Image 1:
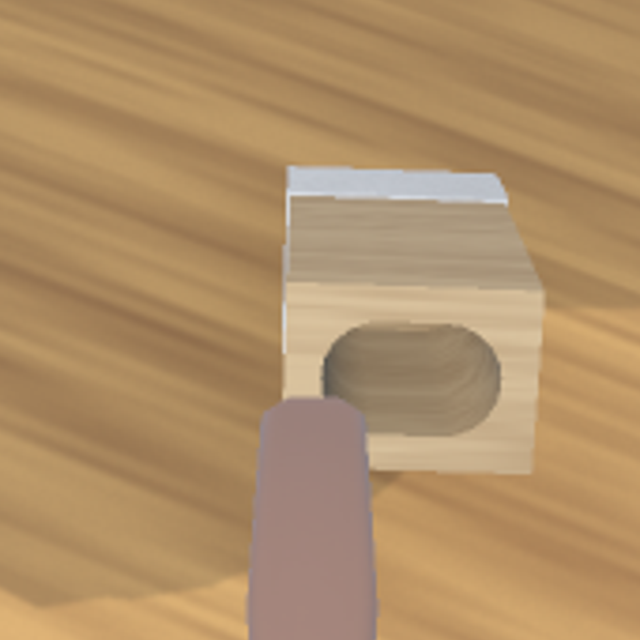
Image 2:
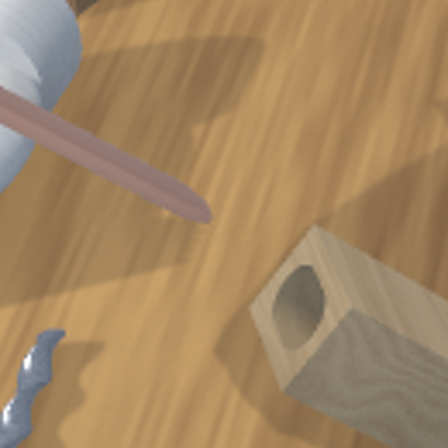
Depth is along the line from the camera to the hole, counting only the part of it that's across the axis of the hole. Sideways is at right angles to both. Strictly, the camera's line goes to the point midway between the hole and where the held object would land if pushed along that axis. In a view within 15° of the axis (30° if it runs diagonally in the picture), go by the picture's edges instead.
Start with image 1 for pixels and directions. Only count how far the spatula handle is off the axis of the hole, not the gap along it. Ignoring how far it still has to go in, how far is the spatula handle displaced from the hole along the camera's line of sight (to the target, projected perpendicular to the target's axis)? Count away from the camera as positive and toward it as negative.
-3.7 mm
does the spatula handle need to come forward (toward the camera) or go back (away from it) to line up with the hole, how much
back, 3.7 mm
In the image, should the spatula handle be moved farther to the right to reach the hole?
Yes
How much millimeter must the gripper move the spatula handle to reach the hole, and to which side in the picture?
8.3 mm to the right
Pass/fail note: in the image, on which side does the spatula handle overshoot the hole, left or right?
Left
